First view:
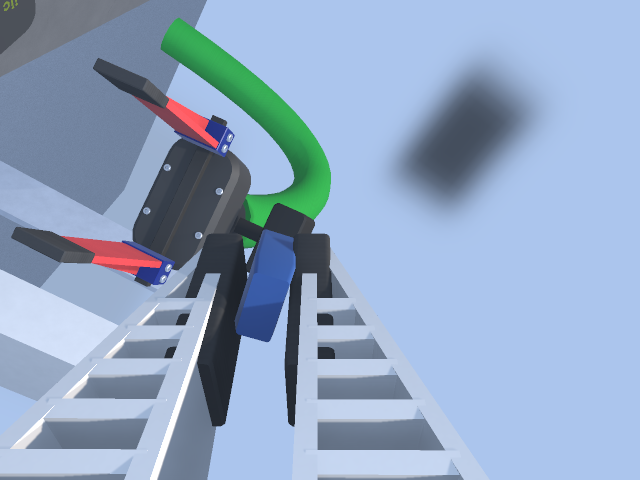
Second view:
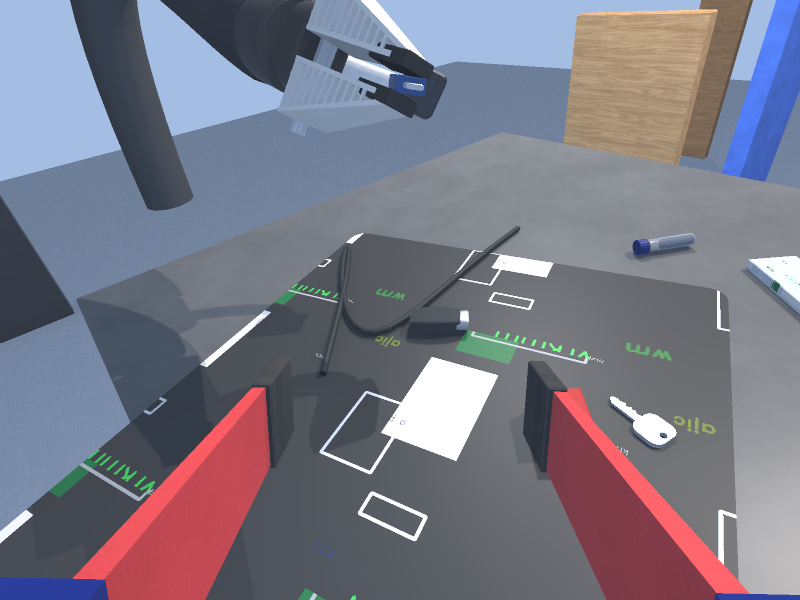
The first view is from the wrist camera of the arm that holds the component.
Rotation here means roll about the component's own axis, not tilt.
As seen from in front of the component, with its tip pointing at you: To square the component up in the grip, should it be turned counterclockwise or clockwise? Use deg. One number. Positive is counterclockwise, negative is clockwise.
-19
